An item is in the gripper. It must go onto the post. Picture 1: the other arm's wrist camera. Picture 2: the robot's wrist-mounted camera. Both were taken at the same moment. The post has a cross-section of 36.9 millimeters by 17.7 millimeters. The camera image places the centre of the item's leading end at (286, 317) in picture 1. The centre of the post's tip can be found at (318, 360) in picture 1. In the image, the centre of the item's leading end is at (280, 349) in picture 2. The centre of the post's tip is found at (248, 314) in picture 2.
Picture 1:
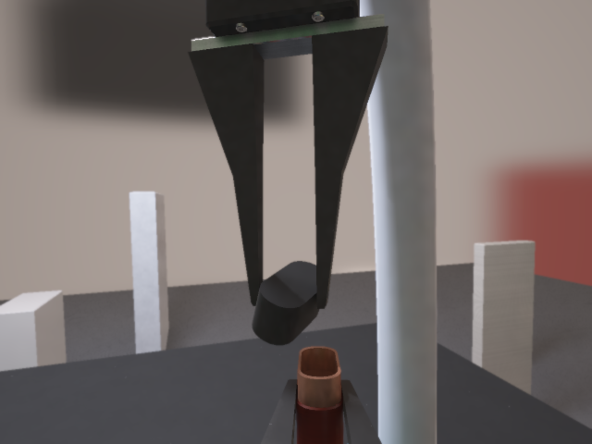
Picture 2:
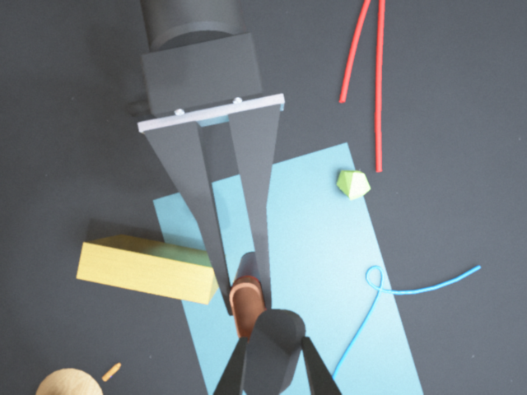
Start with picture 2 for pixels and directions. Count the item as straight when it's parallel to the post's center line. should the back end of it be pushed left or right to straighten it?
right

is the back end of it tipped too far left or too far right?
left

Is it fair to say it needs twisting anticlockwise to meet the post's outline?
Yes

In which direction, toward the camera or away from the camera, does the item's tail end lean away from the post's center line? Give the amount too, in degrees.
Toward, 23°

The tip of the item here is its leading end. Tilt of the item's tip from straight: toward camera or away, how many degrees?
Away, 23°

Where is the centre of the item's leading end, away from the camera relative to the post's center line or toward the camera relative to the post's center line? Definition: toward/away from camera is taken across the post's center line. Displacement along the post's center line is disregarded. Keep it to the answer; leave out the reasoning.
Away

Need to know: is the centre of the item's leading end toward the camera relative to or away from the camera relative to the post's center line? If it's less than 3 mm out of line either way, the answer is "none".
Away

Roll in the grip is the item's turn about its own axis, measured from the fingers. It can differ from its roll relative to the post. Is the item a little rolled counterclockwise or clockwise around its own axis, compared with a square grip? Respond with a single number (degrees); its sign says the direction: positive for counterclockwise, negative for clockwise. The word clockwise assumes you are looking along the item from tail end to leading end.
-21
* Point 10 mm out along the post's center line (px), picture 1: (318, 337)
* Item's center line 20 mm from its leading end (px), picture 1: (295, 284)
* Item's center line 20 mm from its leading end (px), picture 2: (268, 353)
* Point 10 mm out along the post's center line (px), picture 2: (247, 322)
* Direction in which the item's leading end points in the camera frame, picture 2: [0.33, 0.33, 0.88]
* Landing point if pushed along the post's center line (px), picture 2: (279, 335)
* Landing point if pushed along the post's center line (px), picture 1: (287, 348)

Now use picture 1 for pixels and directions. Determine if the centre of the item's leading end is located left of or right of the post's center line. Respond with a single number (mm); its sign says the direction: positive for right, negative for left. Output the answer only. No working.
-14.5

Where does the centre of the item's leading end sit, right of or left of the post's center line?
Left
